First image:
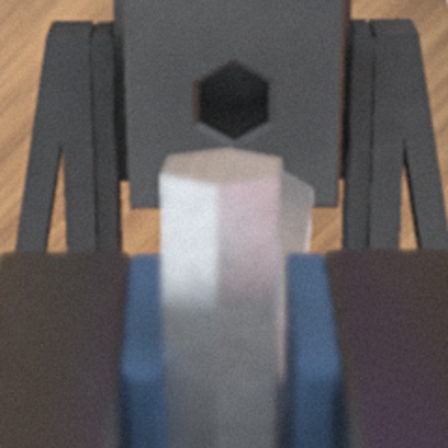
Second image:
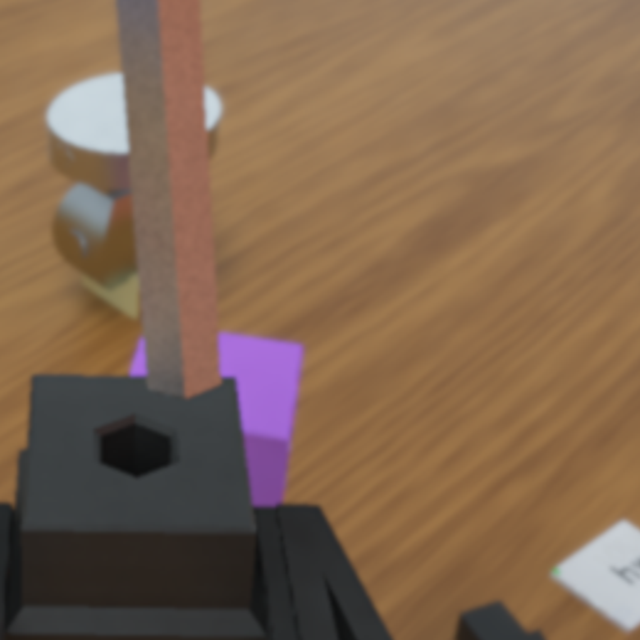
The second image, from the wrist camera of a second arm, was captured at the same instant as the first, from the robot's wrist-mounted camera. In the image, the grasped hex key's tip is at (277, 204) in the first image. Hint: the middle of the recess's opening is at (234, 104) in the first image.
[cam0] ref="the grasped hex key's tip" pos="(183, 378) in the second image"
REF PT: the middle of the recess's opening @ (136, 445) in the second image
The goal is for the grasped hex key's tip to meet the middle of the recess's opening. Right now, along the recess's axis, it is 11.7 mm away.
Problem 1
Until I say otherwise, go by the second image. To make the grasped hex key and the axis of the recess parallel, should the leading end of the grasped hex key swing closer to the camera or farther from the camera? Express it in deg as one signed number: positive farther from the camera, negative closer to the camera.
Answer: 5
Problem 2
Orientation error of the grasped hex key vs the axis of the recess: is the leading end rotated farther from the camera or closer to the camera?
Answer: closer
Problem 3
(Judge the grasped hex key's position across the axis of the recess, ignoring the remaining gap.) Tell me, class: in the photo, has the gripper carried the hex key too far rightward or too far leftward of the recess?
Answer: It has carried it too far rightward.
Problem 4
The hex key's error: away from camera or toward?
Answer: Toward the camera.
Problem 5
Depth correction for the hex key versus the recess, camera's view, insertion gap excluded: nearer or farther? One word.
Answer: farther
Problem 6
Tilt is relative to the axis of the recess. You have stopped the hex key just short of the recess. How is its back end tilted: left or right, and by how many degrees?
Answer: Left, 6°
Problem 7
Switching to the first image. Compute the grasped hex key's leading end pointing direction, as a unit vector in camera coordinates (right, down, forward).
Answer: [0.09, -0.40, 0.91]
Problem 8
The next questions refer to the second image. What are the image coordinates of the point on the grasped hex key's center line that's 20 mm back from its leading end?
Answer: (168, 162)
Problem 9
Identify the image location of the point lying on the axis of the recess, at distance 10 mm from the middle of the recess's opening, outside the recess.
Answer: (138, 357)
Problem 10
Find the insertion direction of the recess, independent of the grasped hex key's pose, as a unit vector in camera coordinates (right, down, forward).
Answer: [0.00, 0.86, 0.51]
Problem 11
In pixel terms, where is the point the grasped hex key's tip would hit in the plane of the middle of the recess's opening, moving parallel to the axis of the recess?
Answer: (178, 484)
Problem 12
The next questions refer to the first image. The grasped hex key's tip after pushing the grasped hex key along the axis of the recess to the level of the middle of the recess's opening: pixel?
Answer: (272, 156)
